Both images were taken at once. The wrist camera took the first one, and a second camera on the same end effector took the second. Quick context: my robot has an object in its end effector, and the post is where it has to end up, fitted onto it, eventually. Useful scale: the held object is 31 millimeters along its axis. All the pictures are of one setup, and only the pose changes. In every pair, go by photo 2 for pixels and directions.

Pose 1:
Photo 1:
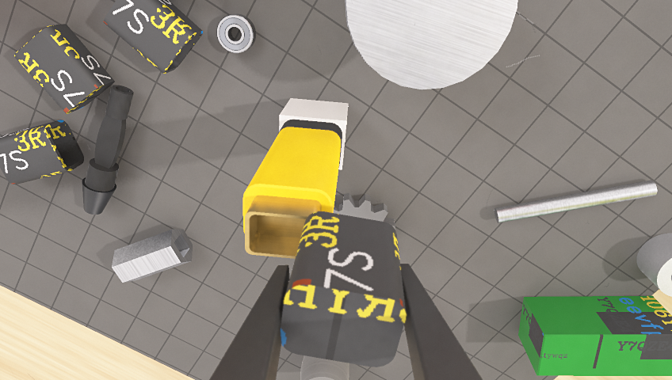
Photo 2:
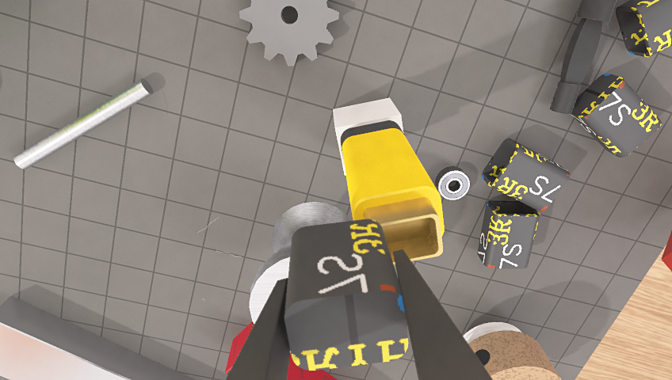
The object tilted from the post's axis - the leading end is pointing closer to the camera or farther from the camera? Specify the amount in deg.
Farther, 1°

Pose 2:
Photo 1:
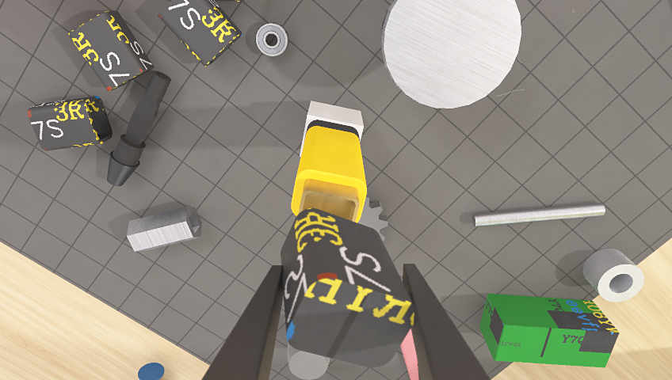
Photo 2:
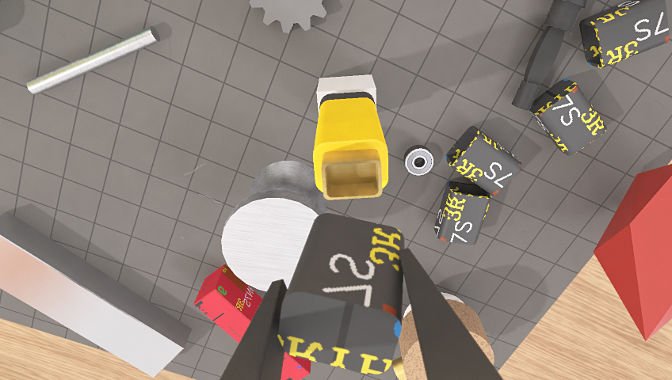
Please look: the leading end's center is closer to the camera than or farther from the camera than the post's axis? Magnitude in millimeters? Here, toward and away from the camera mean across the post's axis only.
Farther, 5 mm
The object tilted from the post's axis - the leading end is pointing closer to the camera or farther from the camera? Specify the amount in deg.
Closer, 1°

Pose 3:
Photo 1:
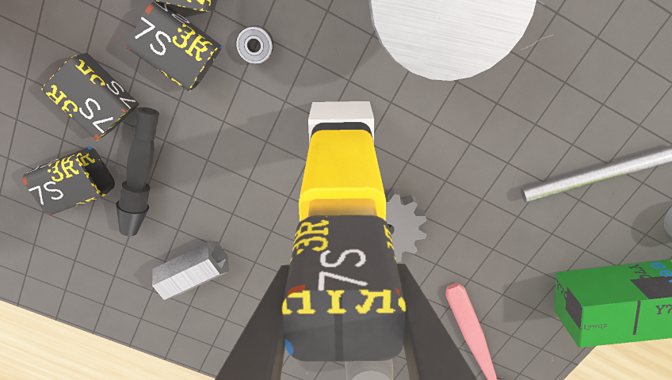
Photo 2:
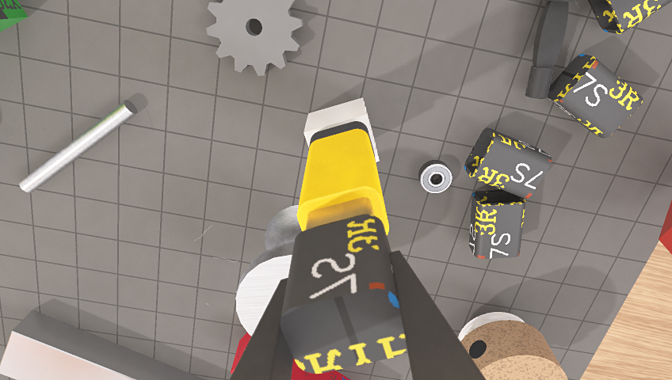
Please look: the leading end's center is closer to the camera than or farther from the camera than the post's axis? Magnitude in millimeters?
0 mm
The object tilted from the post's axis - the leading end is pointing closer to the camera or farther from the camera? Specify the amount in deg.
0°
